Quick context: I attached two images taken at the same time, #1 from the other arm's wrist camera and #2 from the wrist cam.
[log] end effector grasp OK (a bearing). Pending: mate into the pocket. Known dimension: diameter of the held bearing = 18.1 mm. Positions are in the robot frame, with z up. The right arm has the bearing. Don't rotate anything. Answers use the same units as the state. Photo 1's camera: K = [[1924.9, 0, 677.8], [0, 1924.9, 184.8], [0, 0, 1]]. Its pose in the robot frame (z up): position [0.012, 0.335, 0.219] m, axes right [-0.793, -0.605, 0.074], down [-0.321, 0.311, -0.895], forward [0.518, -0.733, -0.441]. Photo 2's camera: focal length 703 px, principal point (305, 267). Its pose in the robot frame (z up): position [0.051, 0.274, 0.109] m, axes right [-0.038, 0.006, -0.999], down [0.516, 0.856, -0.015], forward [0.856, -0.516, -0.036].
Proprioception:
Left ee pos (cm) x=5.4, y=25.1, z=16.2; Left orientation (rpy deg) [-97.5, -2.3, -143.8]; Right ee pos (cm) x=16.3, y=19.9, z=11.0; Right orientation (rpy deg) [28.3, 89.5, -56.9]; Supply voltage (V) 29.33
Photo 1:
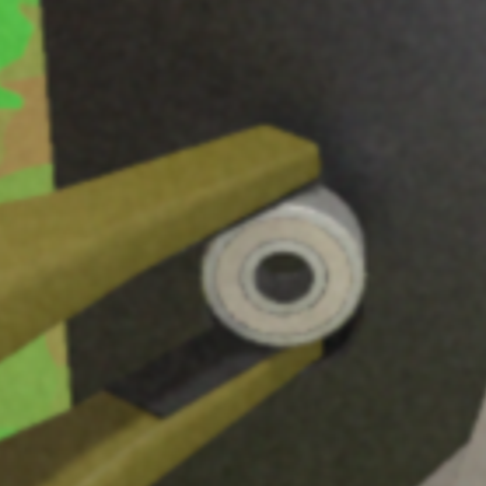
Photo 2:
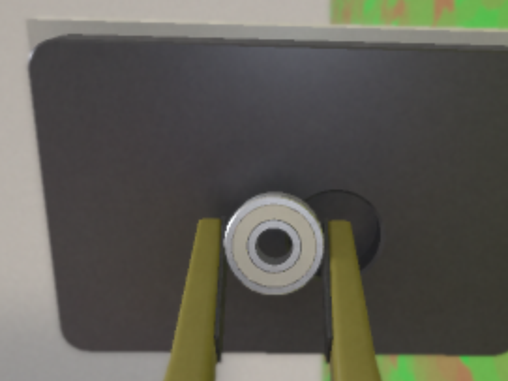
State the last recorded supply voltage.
29.33 V

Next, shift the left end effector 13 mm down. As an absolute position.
x=5.4, y=25.1, z=14.9
